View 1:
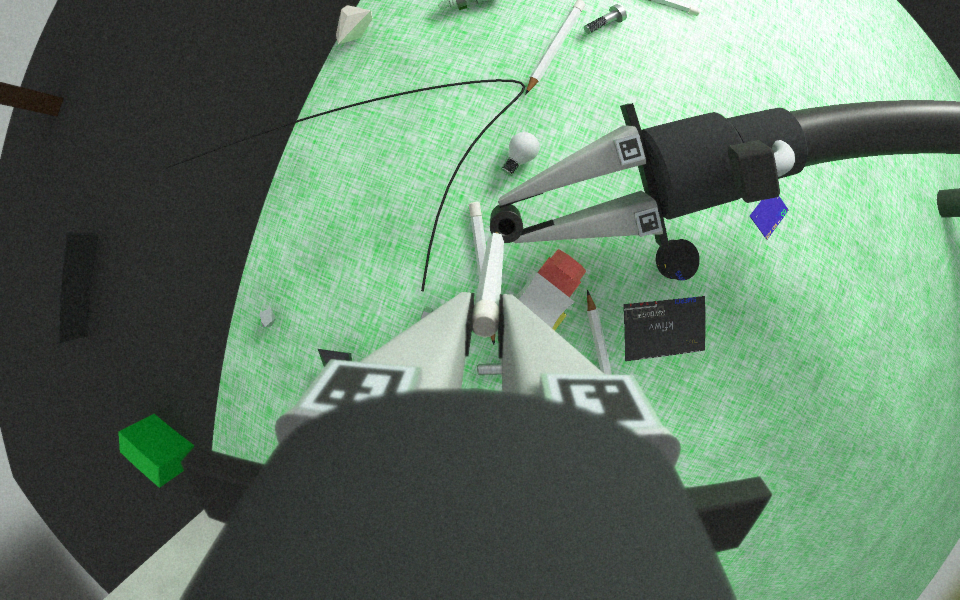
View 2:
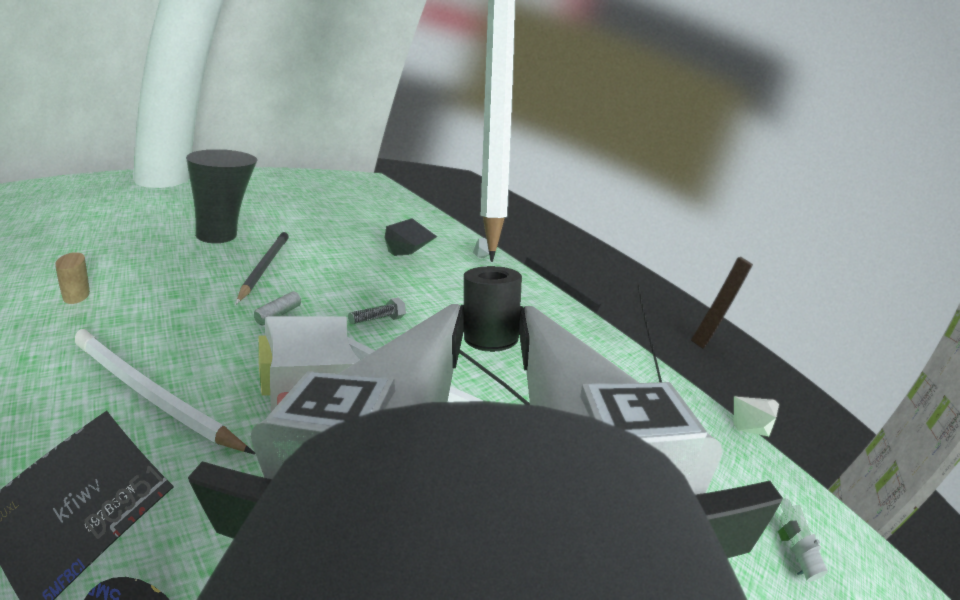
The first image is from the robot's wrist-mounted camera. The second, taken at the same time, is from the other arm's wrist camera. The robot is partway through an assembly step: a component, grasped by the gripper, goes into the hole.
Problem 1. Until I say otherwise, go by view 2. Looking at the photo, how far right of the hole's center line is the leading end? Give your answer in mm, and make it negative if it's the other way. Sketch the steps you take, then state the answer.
Leading end at (491, 261), hole at (492, 274)
Gap along the axis ≈ 3.0 mm
Pushed straight in, it lands at (491, 268)
Its miss has a component of 1.2 px left
Scale that way ≈ 2.61 px/mm
Offset = 1.2 / 2.61 = 0.5 mm
Answer: -0.5

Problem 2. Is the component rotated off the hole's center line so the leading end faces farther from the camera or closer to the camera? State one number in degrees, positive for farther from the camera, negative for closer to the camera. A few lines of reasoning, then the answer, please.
If it were straight, the component would be seen about 74° from end-on
It's seen about 76° from end-on
Its tail end leans 76 - 74 = 2° farther from the camera, so its leading end points closer to the camera
Answer: -2

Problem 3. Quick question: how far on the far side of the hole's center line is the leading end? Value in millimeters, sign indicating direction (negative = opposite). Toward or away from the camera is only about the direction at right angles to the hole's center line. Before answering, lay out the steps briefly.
View 2: leading end at (491, 261), hole at (492, 274)
View 1: leading end at (496, 232), hole at (506, 227)
Let g be the gap along the axis, d the offset away from view 2's camera, and s the offset to the right in view 2
s ≈ -0.5 mm
In view 2 it looks 4.9 mm out along the axis: 0.95 g + 0.31 d = 4.9
In view 1 it looks -6.5 mm across the axis (right is positive): -0.97 d - 0.26 s = -6.5
Solving: g = 2.9 mm, d = 6.8 mm
Answer: 6.8

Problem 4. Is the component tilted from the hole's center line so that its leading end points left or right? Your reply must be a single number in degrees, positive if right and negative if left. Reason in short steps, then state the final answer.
Leading end at (491, 261)
50 mm back along its center line: (497, 131)
If it were straight, that would be at (493, 130)
The difference has a component of 3.1 px right
At about 2.74 px/mm, that's 3.1 / 2.74 = 1.1 mm
Its tail end leans asin(1.1 / 50) = 1° that way, so its leading end points left
Answer: -1
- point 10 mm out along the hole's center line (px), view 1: (506, 231)
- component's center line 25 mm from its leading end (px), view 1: (495, 243)
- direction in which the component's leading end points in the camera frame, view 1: [0.07, -0.42, 0.91]
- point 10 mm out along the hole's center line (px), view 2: (493, 248)
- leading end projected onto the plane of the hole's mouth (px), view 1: (496, 231)

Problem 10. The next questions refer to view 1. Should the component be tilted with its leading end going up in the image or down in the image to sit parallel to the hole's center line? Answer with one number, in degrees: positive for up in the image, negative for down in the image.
1
